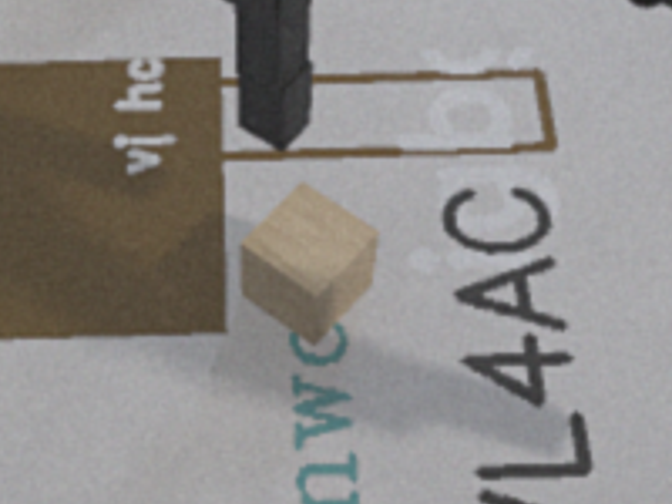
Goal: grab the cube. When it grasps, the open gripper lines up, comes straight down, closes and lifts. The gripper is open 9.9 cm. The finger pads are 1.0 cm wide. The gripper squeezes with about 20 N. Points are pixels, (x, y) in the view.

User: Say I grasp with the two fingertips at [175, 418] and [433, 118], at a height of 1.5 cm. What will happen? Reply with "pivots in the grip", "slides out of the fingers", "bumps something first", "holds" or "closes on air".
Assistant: holds
